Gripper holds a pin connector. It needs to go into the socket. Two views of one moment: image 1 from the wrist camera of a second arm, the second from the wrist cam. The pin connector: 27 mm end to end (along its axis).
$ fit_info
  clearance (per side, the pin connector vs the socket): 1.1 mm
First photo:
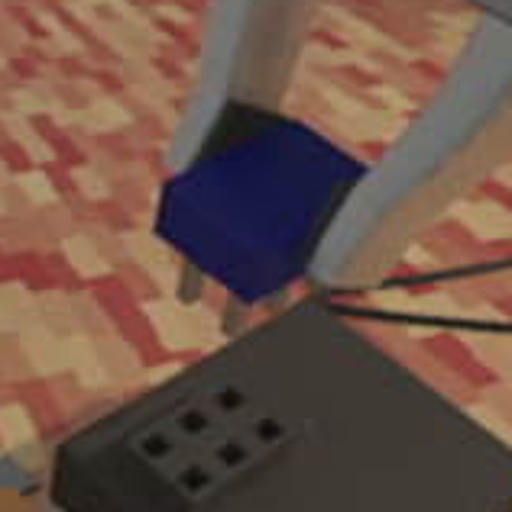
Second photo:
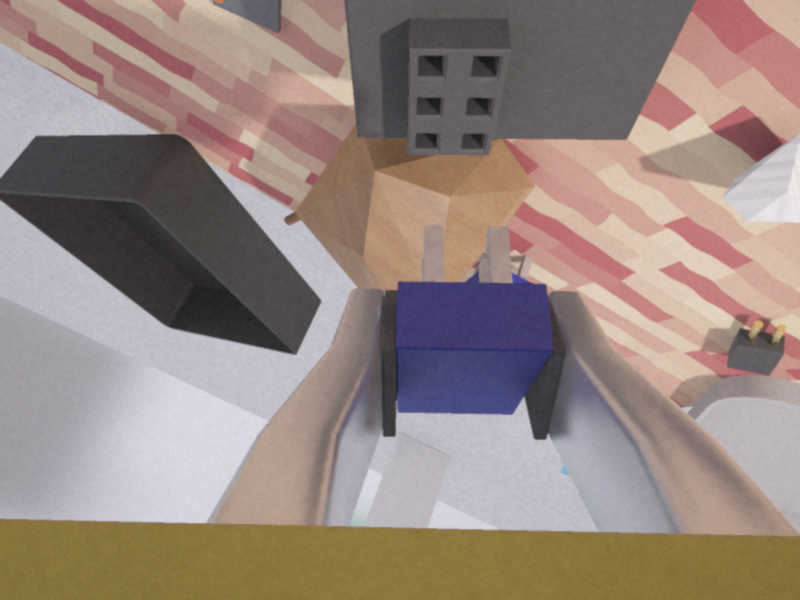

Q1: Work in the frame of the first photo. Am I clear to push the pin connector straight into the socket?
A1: Yes. It's lined up and straight, so guide it straight in.
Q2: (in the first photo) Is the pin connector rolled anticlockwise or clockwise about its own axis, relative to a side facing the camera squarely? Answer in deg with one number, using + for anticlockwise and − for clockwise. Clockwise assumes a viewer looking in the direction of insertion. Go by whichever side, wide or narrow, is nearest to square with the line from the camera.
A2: -33.0
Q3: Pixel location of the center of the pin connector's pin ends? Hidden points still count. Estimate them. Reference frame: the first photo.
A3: (250, 291)
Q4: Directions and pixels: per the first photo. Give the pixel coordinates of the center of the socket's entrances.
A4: (211, 435)
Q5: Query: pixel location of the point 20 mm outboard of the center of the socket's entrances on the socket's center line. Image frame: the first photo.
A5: (228, 372)
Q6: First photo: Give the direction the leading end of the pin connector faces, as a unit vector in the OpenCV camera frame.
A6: [-0.16, 0.65, 0.74]
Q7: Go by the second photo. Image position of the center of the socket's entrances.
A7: (453, 108)
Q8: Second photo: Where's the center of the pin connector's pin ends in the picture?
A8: (459, 262)
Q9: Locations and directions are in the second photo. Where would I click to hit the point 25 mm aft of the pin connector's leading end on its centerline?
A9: (463, 377)
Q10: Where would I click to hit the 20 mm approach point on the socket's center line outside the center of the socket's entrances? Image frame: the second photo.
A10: (455, 174)
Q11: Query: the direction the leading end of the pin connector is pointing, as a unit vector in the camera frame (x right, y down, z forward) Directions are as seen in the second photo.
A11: [0.02, -0.89, 0.45]
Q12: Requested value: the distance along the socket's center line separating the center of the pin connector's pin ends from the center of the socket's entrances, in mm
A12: 42.9 mm
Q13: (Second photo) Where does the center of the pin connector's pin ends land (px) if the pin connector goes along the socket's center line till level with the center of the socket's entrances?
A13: (454, 109)
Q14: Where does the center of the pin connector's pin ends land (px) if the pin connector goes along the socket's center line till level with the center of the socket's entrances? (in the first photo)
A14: (211, 436)
